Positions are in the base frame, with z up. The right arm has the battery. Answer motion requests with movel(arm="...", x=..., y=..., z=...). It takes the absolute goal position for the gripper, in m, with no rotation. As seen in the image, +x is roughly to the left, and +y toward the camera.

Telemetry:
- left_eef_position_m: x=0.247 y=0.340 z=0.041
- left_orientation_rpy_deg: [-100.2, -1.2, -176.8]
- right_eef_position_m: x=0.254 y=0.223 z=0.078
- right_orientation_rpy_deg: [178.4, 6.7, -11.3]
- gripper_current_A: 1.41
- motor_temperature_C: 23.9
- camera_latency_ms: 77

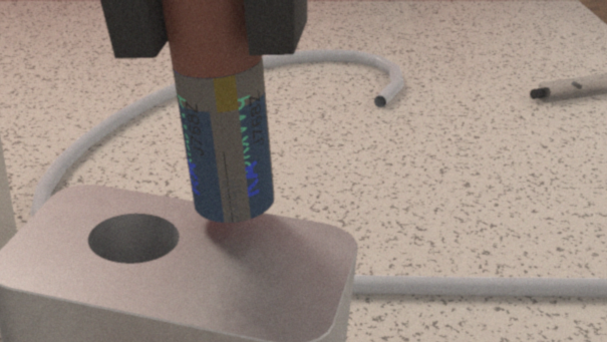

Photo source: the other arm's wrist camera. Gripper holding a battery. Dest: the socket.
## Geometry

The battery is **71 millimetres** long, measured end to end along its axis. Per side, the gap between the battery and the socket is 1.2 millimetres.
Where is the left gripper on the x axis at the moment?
0.247
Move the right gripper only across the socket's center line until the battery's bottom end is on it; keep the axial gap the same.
movel(arm="right", x=0.279, y=0.232, z=0.078)
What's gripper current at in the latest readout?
1.41 A
